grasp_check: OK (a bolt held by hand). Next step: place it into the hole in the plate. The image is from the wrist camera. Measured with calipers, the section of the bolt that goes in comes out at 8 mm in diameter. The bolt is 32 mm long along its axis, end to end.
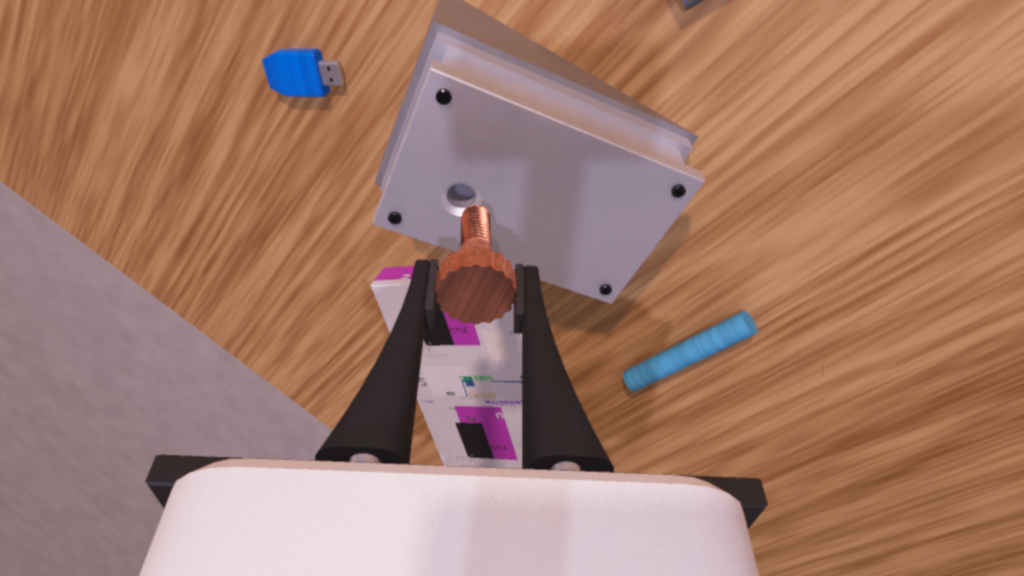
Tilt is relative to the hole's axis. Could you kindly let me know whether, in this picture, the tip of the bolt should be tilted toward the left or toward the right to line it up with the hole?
The tip should be tilted toward the right.
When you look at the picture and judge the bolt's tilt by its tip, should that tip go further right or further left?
The tip should go further right.
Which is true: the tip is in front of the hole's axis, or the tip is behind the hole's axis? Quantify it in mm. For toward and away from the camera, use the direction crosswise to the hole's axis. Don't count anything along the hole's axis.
1.7 mm in front
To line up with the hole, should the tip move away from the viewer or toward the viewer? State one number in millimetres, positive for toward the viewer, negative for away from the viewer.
-1.7
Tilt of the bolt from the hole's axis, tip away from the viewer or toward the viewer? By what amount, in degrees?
1° away
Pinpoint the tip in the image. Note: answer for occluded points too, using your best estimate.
(475, 216)
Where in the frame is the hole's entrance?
(461, 199)
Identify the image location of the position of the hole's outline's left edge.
(446, 198)
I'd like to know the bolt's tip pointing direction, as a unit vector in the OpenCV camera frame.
[-0.05, -0.67, 0.74]
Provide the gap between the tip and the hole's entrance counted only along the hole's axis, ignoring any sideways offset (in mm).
9.6
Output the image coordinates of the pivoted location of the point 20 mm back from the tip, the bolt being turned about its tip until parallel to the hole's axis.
(472, 264)
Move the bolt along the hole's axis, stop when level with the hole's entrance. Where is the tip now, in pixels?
(476, 195)
